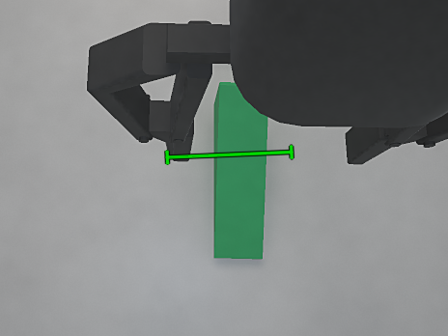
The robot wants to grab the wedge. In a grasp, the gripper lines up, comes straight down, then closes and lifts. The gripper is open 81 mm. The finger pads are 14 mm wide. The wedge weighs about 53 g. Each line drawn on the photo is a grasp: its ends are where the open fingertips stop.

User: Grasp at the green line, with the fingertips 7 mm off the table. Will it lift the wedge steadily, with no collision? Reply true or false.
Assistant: true
